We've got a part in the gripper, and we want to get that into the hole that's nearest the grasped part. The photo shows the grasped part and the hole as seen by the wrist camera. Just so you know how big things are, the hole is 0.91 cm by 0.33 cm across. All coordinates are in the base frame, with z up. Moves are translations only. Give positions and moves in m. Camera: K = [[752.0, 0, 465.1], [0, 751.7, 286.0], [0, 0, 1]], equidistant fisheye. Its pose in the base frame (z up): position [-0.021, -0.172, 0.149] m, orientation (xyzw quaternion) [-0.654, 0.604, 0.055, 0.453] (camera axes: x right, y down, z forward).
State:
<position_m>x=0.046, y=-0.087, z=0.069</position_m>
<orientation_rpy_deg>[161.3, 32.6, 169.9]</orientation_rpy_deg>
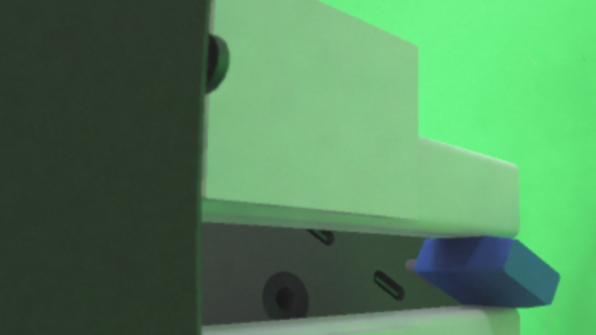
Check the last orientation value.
[161.3, 32.6, 169.9]

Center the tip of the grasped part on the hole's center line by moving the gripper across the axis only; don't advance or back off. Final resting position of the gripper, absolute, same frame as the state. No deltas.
x=0.047, y=-0.087, z=0.066
